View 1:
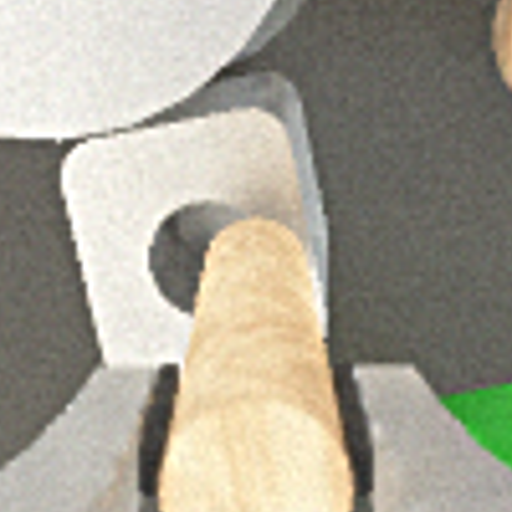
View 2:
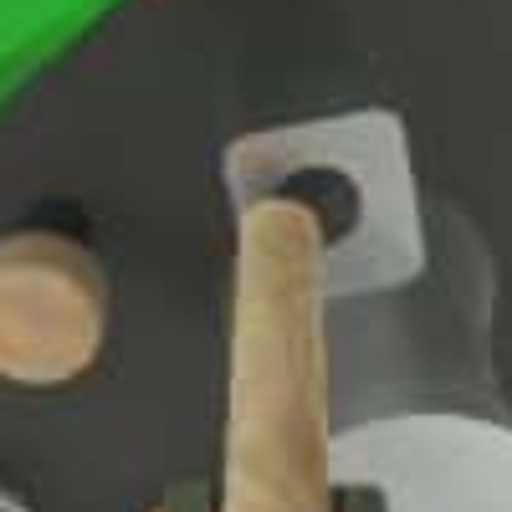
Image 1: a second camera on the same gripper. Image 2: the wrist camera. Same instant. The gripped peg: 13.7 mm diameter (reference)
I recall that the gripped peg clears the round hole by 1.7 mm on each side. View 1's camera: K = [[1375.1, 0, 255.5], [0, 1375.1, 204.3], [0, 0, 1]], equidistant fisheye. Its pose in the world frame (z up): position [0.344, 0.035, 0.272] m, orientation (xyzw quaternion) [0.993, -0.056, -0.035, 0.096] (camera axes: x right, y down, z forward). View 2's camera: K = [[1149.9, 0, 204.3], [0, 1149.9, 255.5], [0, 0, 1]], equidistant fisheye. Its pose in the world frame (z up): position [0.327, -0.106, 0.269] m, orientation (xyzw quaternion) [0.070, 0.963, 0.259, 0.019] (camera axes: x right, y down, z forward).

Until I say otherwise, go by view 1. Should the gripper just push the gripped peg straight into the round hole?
No. Tilt the gripped peg's tail end 3° to the left and 4° toward the bottom of the picture, pivoting on its leading end. Move the gripped peg 7.1 mm to the left. Then slide it straight in.
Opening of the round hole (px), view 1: (208, 260)
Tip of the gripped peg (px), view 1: (255, 268)
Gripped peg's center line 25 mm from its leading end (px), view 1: (255, 307)
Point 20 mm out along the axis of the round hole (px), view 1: (193, 297)
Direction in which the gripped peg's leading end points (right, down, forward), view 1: [0.00, -0.13, 0.99]
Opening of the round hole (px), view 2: (316, 207)
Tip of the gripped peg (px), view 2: (279, 232)
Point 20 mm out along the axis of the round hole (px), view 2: (326, 263)
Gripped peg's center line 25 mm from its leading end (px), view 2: (279, 317)
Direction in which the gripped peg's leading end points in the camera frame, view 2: [0.06, -0.55, 0.83]
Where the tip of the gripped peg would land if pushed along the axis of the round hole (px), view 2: (277, 212)
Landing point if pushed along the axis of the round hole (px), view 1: (259, 255)
